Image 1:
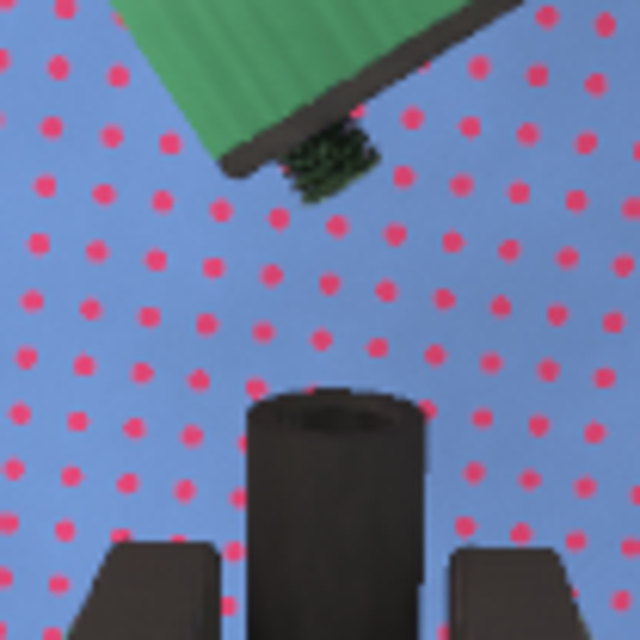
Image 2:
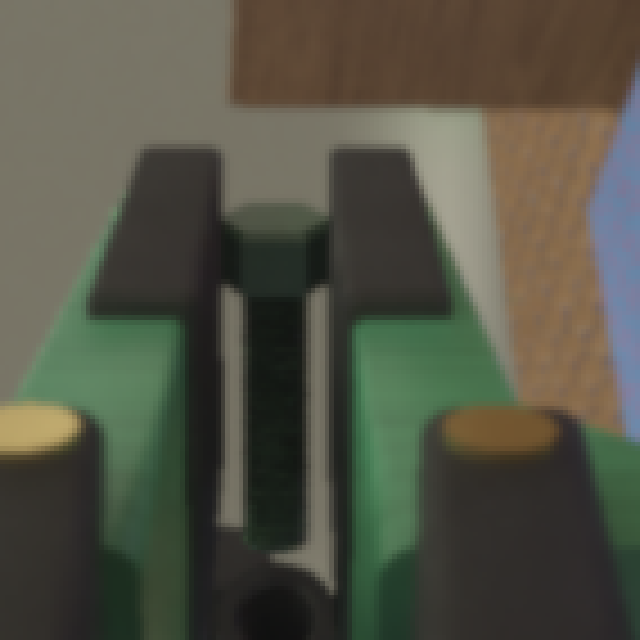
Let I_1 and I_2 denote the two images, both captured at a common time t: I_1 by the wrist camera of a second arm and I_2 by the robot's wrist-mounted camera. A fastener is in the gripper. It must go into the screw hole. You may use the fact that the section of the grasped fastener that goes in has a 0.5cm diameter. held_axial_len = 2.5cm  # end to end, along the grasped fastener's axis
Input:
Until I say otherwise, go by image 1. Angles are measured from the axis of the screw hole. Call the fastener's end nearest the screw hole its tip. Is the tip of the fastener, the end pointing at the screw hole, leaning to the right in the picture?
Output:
Yes
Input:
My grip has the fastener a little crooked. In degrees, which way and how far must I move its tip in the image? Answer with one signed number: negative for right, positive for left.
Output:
32°
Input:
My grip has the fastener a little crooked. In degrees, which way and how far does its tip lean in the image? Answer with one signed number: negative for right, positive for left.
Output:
-32°
